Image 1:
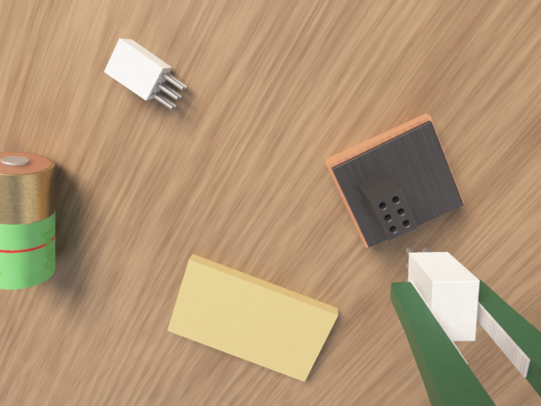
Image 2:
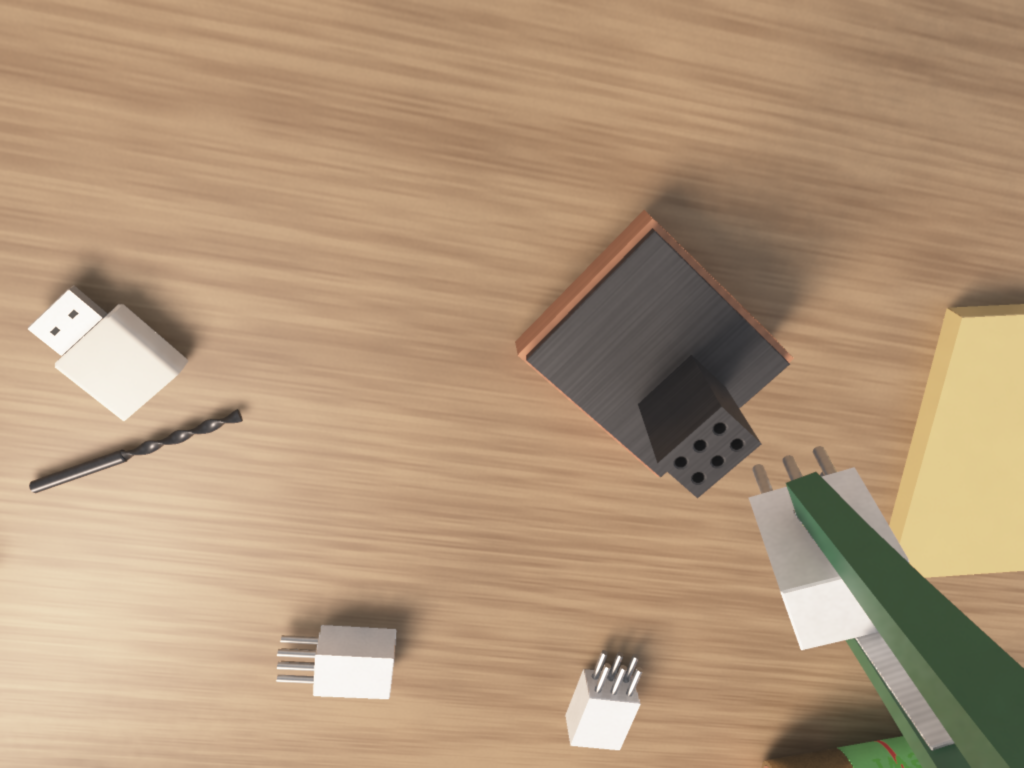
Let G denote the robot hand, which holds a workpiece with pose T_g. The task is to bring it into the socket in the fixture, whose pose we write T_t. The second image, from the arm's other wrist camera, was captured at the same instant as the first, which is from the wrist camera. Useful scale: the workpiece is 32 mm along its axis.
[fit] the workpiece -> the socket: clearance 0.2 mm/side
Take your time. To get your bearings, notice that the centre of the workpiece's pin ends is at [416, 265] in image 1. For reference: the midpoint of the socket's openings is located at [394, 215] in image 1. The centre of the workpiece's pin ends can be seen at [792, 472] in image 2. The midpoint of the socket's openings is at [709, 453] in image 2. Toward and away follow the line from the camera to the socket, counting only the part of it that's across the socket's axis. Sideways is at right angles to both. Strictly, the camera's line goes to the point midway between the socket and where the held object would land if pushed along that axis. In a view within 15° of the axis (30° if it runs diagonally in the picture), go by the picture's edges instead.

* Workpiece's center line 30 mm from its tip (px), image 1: [451, 307]
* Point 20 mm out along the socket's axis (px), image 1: [412, 235]
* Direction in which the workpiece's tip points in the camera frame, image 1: [0.06, -0.21, 0.98]
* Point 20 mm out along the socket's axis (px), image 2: [735, 508]
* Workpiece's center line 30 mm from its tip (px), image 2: [847, 595]
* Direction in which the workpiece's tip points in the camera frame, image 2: [0.08, -0.45, 0.89]
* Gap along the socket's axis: 18.7 mm
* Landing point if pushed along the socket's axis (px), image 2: [760, 424]
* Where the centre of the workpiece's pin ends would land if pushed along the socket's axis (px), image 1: [399, 242]
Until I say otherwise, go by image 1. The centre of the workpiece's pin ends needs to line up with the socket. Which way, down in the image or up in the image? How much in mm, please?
Up, 10.9 mm
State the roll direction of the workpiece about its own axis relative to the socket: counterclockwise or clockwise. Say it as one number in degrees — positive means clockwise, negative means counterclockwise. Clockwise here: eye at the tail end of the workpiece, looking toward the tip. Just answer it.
24
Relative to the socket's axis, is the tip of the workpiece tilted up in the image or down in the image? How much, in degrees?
Down, 5 degrees
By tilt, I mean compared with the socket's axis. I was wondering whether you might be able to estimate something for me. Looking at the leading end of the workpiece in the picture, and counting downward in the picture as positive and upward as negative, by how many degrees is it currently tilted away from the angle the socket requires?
+5°
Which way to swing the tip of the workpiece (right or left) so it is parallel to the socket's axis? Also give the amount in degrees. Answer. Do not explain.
Left, 3 degrees
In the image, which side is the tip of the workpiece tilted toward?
Right
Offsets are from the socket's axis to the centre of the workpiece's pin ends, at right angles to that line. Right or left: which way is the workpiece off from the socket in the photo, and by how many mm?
Right, 2.8 mm
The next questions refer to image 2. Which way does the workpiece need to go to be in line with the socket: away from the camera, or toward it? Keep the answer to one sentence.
It needs to go away from the camera.
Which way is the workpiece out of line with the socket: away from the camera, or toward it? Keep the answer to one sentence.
It is out of line toward the camera.
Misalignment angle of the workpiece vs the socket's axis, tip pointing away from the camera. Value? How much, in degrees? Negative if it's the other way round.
-2
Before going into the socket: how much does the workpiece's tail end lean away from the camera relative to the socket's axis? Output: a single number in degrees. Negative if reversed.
2
